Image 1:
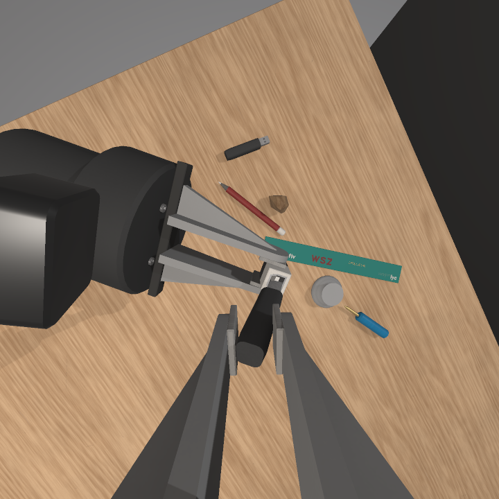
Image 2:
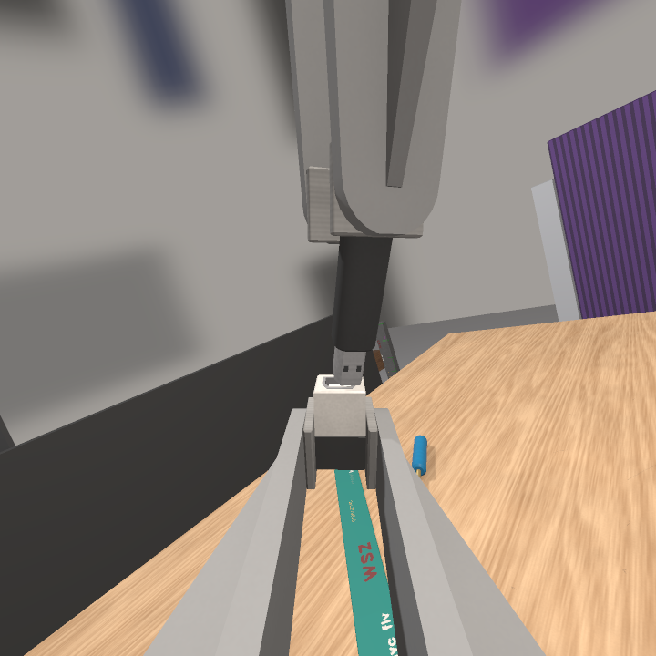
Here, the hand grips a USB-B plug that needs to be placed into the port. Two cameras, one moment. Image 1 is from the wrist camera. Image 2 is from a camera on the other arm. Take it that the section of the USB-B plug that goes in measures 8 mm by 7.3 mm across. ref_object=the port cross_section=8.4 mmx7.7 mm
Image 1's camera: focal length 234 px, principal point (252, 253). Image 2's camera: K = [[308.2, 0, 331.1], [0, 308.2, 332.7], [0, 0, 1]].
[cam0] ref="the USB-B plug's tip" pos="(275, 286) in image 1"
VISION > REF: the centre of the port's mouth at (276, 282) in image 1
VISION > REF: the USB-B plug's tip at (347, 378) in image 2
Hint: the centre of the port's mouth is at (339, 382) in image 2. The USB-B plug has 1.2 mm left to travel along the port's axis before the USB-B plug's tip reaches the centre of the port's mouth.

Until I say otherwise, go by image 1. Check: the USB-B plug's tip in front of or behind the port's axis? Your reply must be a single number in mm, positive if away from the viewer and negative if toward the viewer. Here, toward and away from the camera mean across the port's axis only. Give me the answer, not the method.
2.0
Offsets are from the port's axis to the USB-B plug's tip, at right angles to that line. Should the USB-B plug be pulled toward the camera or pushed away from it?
pulled
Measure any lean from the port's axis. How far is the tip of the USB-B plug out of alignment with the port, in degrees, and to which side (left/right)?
15.3 degrees, right
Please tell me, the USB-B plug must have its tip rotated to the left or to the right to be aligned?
To the left.
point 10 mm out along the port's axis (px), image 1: (278, 290)
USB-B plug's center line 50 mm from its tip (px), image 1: (251, 347)
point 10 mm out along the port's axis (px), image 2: (339, 348)
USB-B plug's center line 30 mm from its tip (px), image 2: (360, 276)
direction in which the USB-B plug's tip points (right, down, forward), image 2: [-0.08, 0.89, 0.45]
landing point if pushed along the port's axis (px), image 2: (347, 382)
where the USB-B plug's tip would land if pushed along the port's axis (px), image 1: (274, 286)
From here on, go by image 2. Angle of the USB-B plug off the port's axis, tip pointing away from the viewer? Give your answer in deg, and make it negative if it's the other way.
14.4
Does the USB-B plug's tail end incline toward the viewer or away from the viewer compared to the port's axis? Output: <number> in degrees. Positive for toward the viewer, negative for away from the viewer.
14.4
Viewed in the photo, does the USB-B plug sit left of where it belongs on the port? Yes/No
No
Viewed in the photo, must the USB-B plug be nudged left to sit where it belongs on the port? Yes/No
Yes
